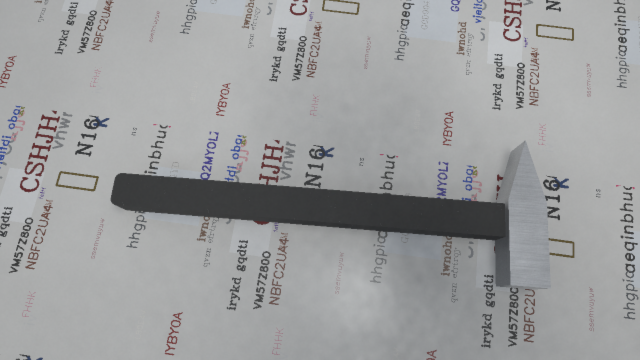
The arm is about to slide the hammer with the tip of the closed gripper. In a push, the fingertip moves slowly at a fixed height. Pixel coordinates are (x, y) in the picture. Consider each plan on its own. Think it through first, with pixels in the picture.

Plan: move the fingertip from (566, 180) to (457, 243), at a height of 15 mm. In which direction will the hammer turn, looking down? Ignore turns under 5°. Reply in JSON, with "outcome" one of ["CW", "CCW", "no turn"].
Center of mass: (487, 224)
Looking along the push, its line passes 1 mm left of the center of mass.
That leaves almost no lever to turn it.
Answer: {"outcome": "no turn"}

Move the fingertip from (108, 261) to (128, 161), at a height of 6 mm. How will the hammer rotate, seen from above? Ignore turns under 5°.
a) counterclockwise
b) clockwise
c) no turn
Center of mass: (487, 224)
Looking along the push, its line passes 227 mm left of the center of mass.
Pushing on the left turns it clockwise.
Answer: b

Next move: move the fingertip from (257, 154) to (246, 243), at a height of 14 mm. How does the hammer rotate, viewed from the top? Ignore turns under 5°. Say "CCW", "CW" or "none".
Center of mass: (487, 224)
Looking along the push, its line passes 143 mm right of the center of mass.
Pushing on the right turns it counterclockwise.
Answer: CCW

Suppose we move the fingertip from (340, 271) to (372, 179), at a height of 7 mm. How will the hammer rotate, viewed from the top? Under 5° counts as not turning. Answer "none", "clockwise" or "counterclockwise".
Center of mass: (487, 224)
Looking along the push, its line passes 74 mm left of the center of mass.
Pushing on the left turns it clockwise.
Answer: clockwise

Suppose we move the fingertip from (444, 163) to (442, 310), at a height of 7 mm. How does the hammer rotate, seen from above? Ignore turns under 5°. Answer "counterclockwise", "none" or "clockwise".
Center of mass: (487, 224)
Looking along the push, its line passes 25 mm right of the center of mass.
Pushing on the right turns it counterclockwise.
Answer: counterclockwise

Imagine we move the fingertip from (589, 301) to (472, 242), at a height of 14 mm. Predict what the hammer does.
Center of mass: (487, 224)
Looking along the push, its line passes 15 mm left of the center of mass.
Pushing on the left turns it clockwise.
Answer: It slides, and turns clockwise by about 30° (seen from above).

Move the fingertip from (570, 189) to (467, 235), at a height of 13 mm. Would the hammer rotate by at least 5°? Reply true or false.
Center of mass: (487, 224)
Looking along the push, its line passes 1 mm left of the center of mass.
That leaves almost no lever to turn it.
Answer: false
